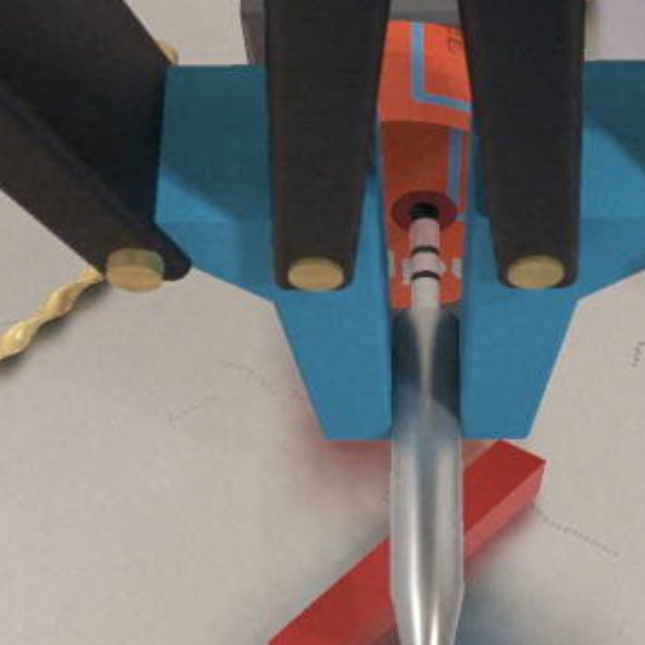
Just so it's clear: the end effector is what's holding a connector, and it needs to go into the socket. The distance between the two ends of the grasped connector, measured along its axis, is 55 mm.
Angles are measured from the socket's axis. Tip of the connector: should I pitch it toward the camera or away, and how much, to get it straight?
Away, 6°
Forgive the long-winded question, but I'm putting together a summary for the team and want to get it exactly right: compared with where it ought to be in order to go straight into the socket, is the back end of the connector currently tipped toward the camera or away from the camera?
Away
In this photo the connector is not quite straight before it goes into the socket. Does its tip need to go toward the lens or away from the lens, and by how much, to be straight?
Away from the lens, 6°
